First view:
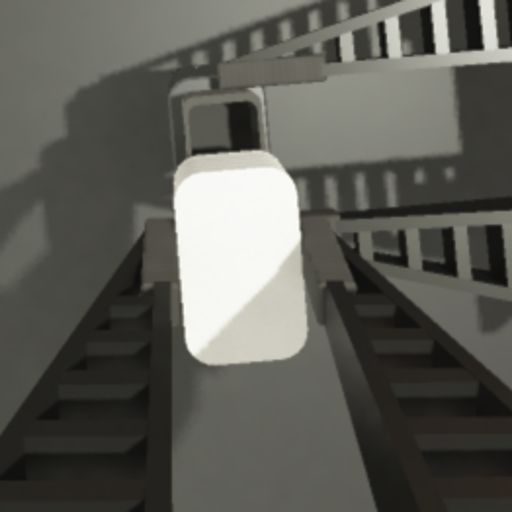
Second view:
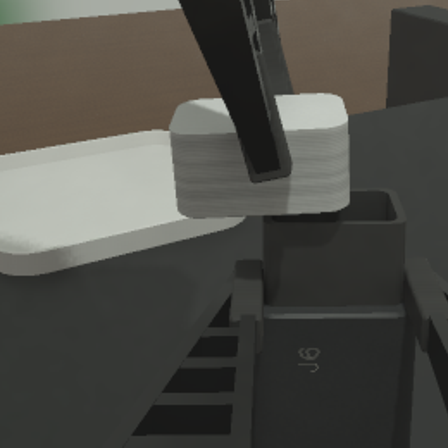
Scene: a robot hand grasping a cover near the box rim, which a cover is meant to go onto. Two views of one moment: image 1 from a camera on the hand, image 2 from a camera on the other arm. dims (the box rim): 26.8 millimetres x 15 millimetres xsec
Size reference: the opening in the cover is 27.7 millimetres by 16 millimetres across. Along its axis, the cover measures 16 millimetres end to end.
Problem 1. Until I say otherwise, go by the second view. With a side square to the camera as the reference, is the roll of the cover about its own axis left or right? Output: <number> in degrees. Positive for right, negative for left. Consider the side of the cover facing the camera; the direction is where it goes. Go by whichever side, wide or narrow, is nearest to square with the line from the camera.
-2
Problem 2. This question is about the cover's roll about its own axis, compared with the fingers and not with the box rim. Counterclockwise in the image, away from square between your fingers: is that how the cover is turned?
Yes
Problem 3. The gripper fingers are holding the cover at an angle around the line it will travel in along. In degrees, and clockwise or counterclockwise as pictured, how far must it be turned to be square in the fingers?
5 degrees, clockwise
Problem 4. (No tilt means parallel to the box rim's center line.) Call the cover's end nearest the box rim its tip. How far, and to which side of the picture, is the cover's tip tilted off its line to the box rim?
2° to the right
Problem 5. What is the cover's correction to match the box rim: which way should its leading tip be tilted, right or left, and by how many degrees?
Left, 2 degrees
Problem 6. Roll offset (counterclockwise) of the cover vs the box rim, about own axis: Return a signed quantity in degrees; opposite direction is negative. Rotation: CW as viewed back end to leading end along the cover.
0
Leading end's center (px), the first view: (233, 238)
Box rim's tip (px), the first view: (227, 165)
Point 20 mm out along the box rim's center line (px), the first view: (235, 183)
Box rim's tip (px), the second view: (332, 205)
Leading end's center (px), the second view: (263, 192)
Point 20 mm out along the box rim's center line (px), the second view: (333, 107)
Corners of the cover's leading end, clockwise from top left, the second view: (186, 174), (342, 167), (352, 212), (174, 220)
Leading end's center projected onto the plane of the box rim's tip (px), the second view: (263, 205)
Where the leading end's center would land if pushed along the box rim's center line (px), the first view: (232, 234)
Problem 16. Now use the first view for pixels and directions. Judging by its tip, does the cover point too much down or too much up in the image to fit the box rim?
up
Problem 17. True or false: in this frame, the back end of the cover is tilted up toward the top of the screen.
False
